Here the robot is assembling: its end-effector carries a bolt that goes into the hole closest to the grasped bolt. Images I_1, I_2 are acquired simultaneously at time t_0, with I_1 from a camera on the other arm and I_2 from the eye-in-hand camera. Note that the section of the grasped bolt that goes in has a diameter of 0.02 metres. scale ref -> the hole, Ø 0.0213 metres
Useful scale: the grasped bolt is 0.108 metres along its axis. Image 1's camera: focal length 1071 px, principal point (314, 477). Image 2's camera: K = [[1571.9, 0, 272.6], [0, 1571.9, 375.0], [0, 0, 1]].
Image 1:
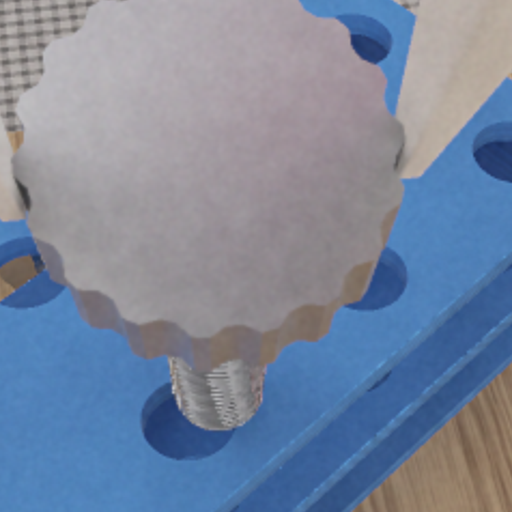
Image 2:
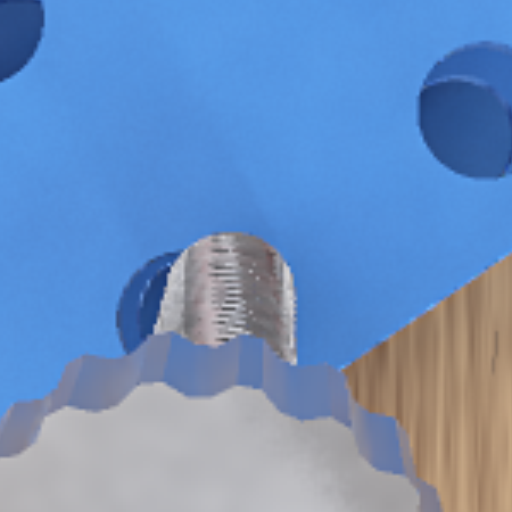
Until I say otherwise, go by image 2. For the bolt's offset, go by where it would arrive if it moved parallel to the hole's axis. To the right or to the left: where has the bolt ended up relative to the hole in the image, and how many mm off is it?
To the right, 7.4 mm

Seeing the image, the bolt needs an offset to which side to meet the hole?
The left

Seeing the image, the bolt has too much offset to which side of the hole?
The right

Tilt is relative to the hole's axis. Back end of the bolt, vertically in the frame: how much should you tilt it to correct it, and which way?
17°, up

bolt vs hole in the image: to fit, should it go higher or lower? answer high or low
low
